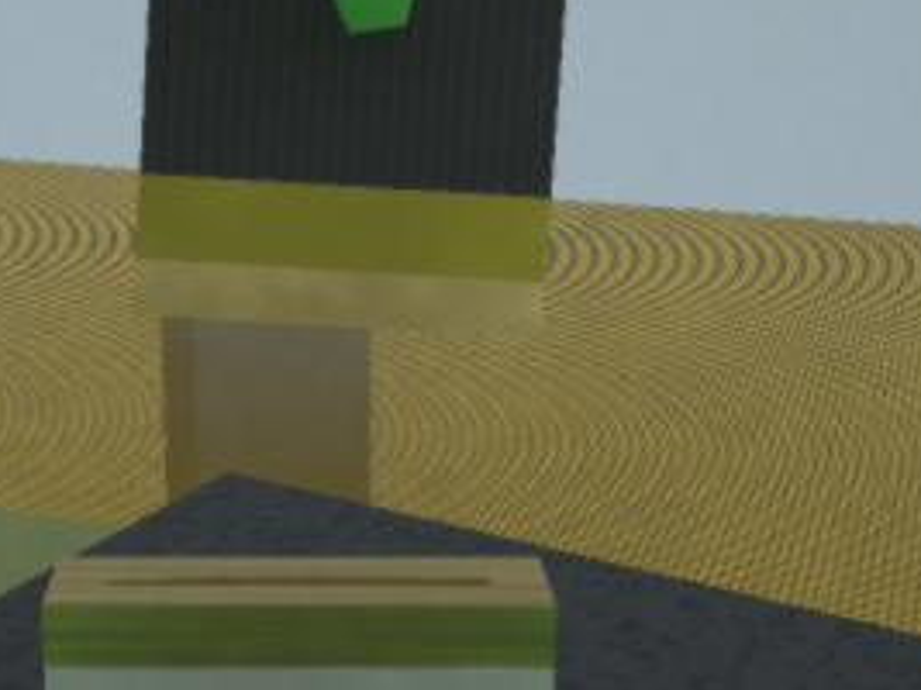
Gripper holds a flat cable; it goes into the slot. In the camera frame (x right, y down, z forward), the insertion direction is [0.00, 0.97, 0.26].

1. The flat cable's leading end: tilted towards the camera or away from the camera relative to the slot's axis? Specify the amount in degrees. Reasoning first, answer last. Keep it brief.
Leading end at x=336, y=326
10 mm back along its center line: x=345, y=186
If it were straight, that would be at x=337, y=187
The difference has a component of 3.6 px away from the camera
At about 2.33 px/mm, that's 3.6 / 2.33 = 1.5 mm
Its tail end leans asin(1.5 / 10) = 9° that way, so its leading end points towards the camera
So: 9° towards
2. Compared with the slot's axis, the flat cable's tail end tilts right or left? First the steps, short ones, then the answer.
Leading end at x=336, y=326
10 mm back along its center line: x=345, y=186
If it were straight, that would be at x=337, y=187
The difference has a component of 8.1 px right
At about 14.19 px/mm, that's 8.1 / 14.19 = 0.6 mm
Its tail end leans asin(0.6 / 10) = 3° that way, so its leading end points left
So: right
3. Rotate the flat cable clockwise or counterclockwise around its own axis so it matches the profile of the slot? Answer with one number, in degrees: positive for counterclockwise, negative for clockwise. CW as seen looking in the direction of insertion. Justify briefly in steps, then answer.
Across its leading end, its midline runs from x=143, y=314 to x=530, y=337
Matched to the slot, that would run from x=143, y=314 to x=530, y=337
So it's rolled about 0°
So: 0
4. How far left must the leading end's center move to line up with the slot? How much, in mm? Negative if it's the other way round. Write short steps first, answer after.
Leading end at x=336, y=326, slot at x=299, y=580
Gap along the axis ≈ 22.0 mm
Pushed straight in, it lands at x=335, y=612
Its miss has a component of 36.2 px right
Scale that way ≈ 13.07 px/mm
Offset = 36.2 / 13.07 = 2.8 mm
So: +2.8
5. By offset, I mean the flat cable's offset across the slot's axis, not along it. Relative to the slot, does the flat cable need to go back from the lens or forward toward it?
Back from the lens, 6.2 mm.
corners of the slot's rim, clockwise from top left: x=115, y=578, x=483, y=578, x=484, y=582, x=113, y=582
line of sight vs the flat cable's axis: 85°
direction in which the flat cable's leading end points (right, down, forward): [-0.06, 0.99, 0.10]
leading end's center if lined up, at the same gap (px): x=299, y=306
